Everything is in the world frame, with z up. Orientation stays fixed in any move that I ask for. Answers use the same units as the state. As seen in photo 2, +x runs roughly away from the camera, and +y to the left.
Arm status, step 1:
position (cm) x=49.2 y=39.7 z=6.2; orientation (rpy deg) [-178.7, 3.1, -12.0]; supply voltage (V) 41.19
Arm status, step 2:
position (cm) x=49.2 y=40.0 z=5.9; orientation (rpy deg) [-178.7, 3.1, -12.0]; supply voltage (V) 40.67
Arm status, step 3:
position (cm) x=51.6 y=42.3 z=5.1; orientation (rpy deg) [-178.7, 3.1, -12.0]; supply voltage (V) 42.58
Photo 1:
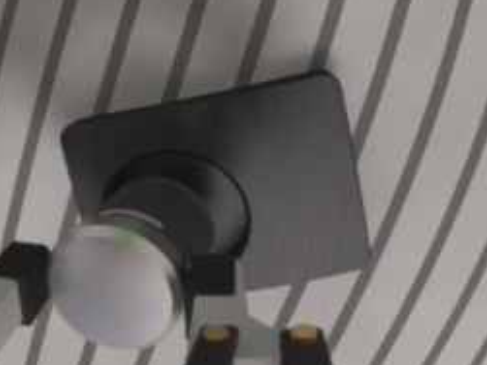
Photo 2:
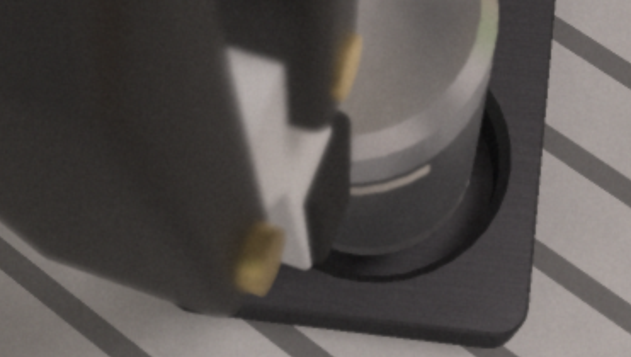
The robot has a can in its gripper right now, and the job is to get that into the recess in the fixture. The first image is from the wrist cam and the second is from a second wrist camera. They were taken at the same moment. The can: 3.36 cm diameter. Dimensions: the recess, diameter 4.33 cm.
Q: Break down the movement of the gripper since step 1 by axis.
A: x=2.4 y=2.6 z=-1.1
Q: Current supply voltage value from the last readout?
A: 42.58 V
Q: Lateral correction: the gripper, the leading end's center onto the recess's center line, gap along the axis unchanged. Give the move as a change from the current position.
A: x=0.3 y=0.0 z=0.0
